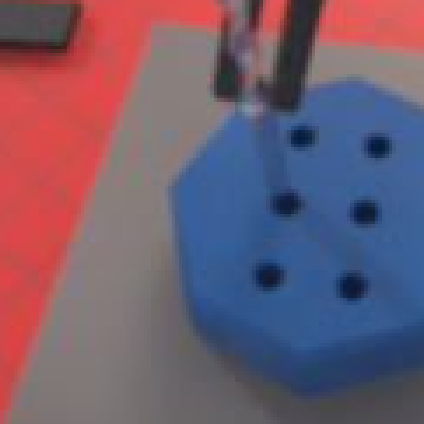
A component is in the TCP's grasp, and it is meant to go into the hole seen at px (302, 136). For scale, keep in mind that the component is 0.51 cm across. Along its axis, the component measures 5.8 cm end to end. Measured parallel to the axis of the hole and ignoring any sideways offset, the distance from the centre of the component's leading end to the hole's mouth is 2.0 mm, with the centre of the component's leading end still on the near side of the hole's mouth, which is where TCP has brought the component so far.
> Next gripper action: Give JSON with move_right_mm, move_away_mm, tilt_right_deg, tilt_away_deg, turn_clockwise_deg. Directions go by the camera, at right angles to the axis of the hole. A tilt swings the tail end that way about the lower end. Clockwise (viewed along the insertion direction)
{"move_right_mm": 5.6, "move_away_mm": 11.5, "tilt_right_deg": 4, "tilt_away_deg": -2, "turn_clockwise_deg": 0}
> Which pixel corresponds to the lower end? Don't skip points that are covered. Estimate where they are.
[278, 184]
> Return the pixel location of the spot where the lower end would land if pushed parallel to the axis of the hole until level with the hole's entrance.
[279, 190]
